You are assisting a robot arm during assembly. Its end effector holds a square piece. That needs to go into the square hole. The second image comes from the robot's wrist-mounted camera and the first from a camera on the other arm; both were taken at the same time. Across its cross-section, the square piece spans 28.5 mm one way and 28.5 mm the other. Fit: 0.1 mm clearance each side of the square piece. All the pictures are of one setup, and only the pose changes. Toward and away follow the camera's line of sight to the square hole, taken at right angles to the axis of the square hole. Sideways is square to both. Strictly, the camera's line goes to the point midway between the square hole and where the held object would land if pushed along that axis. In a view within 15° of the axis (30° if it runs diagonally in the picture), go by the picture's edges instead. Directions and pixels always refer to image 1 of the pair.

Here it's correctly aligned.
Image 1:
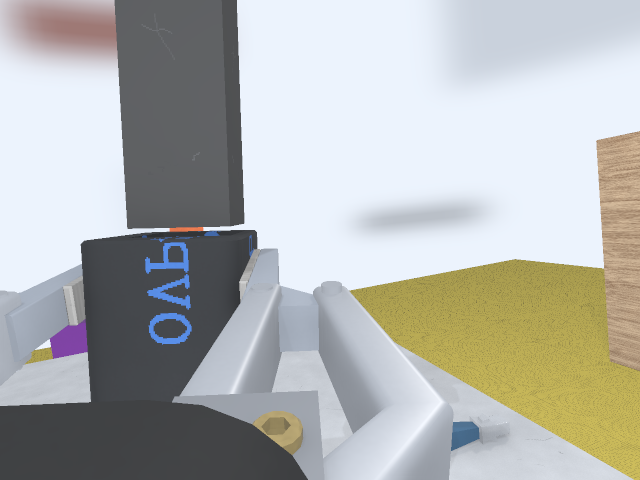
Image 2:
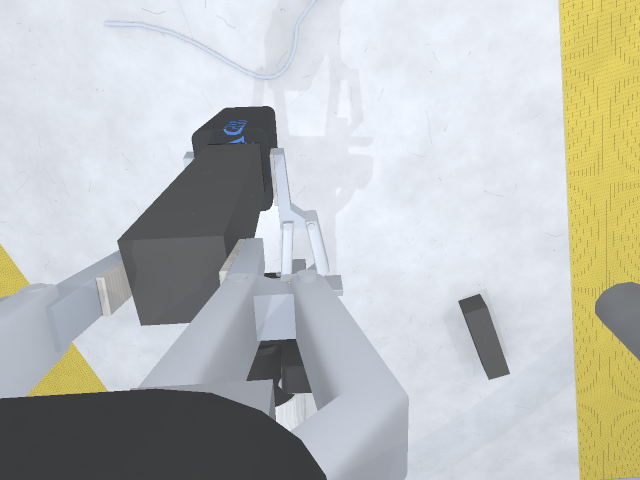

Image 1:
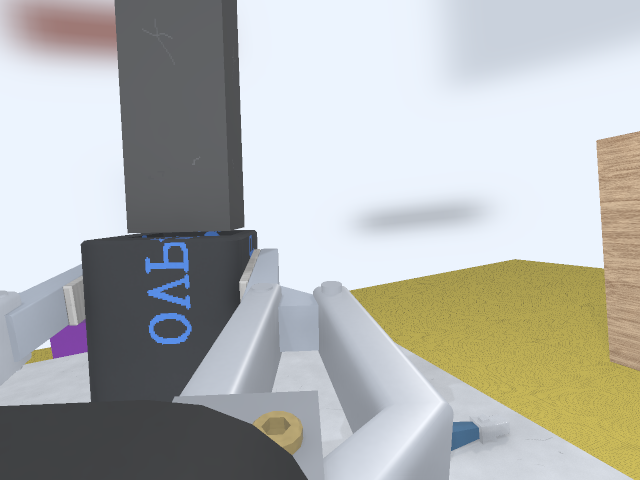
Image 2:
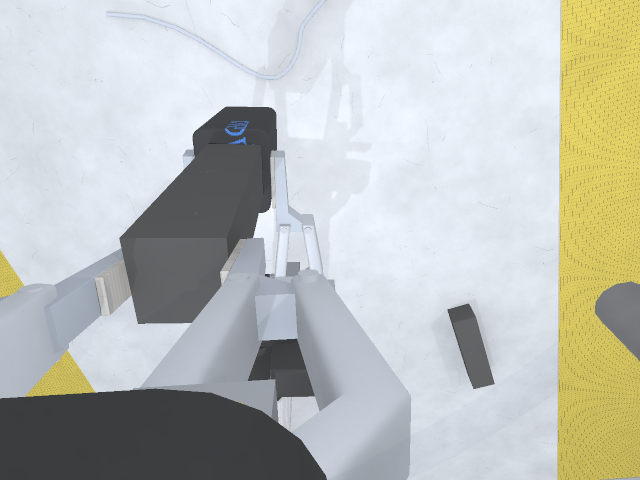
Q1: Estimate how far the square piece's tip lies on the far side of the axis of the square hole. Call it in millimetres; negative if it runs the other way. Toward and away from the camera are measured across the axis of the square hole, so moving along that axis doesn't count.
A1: 0.0
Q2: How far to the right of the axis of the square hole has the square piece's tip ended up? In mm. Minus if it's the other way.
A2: 0.0
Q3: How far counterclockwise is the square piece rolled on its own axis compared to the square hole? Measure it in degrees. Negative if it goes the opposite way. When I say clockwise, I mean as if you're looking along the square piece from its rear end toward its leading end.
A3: 0.0
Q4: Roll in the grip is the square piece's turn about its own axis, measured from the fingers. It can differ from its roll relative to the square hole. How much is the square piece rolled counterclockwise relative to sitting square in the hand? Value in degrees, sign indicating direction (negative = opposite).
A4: -3.1
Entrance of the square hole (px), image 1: (193, 233)
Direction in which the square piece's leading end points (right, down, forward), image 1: [0.02, 1.00, 0.07]

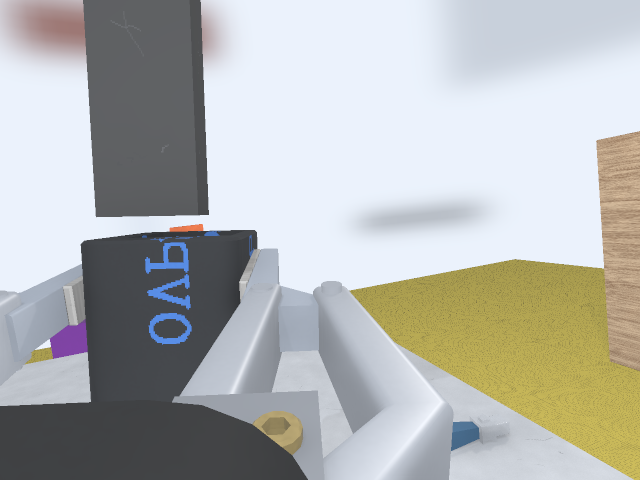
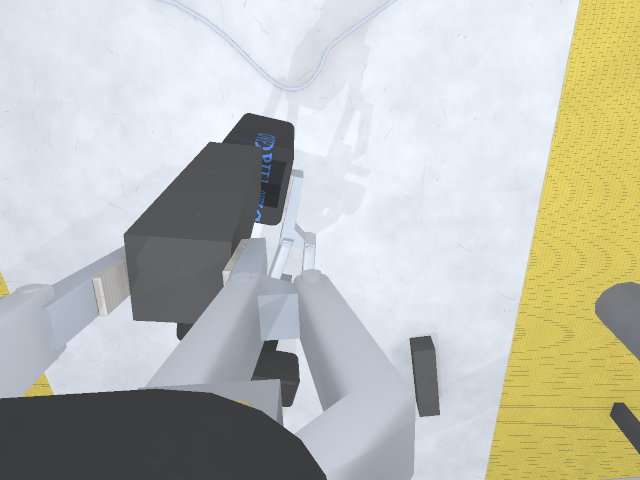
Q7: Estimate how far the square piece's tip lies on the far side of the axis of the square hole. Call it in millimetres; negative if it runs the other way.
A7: 9.2
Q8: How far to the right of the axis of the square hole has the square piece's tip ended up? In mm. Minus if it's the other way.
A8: -10.0
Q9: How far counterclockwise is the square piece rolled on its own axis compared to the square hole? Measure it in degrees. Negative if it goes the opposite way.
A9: 6.8
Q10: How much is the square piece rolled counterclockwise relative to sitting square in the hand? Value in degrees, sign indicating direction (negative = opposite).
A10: -8.0
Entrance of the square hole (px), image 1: (193, 233)
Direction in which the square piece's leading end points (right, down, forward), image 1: [0.02, 1.00, 0.07]
